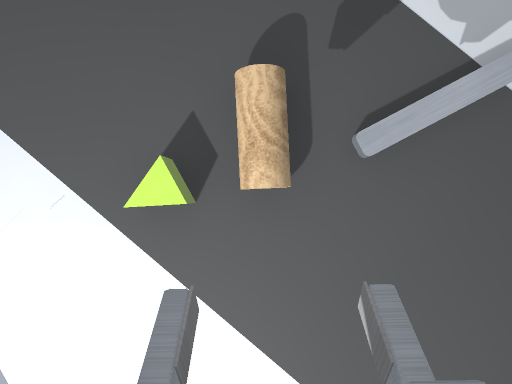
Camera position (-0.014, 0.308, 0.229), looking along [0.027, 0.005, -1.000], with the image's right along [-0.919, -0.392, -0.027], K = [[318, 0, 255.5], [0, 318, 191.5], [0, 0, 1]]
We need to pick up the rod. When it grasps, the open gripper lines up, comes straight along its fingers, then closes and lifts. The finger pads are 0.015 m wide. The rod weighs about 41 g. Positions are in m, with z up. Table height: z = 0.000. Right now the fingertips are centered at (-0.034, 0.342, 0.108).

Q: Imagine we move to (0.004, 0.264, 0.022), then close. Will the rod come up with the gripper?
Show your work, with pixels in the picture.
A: Open fingertips: (217, 122) and (313, 119)
Their height above the table: 0.022 m
Way in: clear.
The fingers overlap it by 0.020 m from their tips.
Width at the pads: 0.032 m
Once gripped, the pads press on it about 5° from head-on.
Weight: about 41 g
Center of mass: (262, 131)
The pads can hold that.
Answer: Yes.

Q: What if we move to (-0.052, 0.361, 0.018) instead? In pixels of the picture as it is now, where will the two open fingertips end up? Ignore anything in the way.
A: (238, 291) and (332, 289)

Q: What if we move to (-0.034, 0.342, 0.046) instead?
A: (219, 262) and (327, 260)
